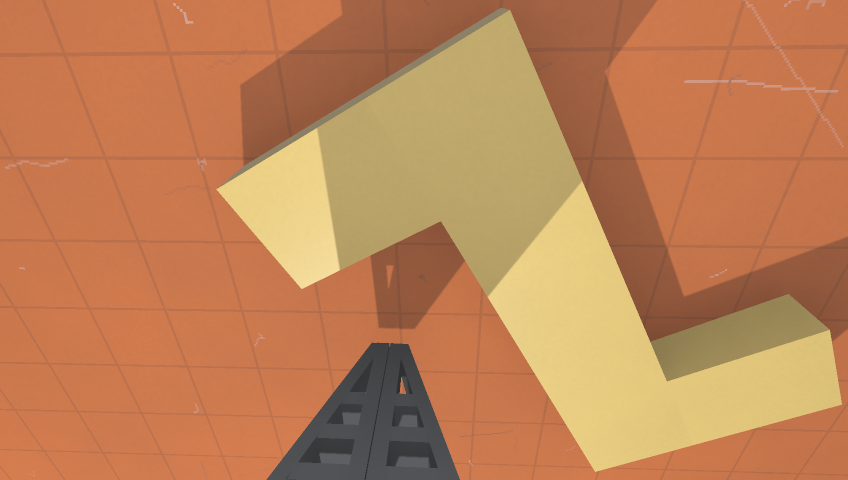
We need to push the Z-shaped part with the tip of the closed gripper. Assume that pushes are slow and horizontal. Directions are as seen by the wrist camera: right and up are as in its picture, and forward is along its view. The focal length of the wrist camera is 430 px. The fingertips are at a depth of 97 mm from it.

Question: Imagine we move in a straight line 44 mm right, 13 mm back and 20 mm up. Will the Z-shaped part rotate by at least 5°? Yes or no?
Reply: No
